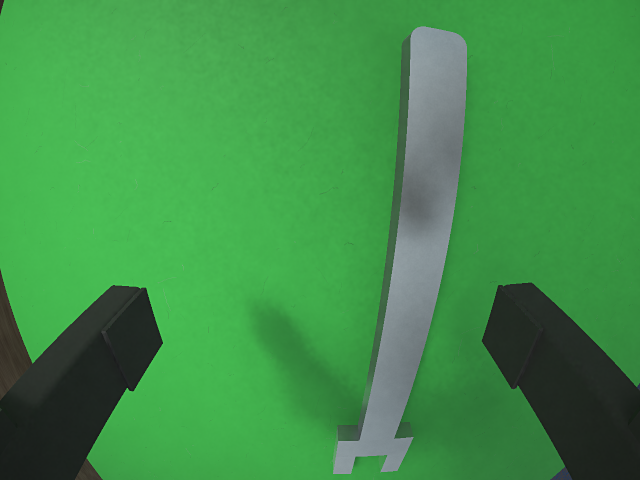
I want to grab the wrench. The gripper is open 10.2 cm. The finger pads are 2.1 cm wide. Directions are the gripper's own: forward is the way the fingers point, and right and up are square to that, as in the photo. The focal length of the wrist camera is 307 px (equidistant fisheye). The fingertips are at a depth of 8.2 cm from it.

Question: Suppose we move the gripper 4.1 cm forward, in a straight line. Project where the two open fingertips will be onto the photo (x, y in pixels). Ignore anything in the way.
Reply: (199, 260) and (444, 259)

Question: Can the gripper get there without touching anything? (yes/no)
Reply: yes

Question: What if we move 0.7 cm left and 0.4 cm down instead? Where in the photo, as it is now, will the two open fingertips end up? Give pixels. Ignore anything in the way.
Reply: (139, 324) and (465, 326)

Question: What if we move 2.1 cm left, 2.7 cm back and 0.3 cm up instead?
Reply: (53, 355) and (463, 381)

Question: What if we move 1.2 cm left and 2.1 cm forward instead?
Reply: (152, 283) and (433, 284)
